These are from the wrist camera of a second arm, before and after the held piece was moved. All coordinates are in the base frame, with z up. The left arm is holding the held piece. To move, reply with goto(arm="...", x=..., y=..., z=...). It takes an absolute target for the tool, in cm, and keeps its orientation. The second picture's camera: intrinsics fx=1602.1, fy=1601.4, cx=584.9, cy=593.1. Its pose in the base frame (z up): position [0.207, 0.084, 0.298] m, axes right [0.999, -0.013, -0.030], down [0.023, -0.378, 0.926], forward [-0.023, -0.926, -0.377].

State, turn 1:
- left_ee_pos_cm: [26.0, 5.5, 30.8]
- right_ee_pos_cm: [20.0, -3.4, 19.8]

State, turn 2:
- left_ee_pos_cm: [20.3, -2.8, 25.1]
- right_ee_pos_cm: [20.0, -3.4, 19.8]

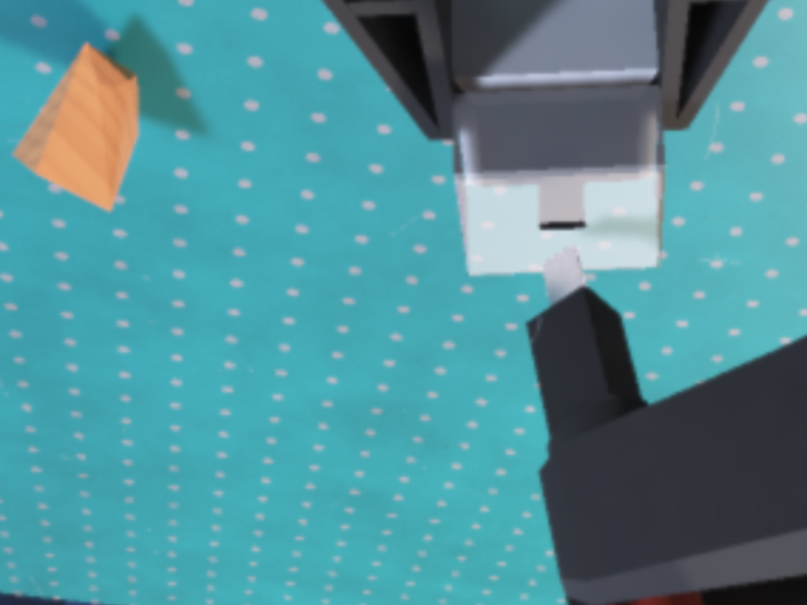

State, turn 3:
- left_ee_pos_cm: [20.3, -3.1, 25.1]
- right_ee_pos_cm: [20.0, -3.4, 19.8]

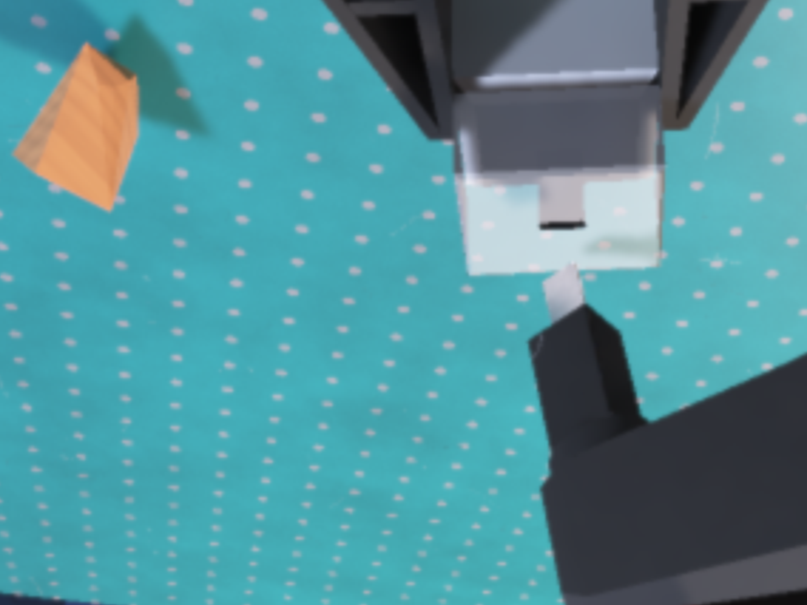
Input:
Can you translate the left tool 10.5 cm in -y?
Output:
goto(arm="left", x=20.3, y=-13.6, z=25.1)
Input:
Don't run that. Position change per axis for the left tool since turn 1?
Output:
[-5.7, -8.6, -5.7]
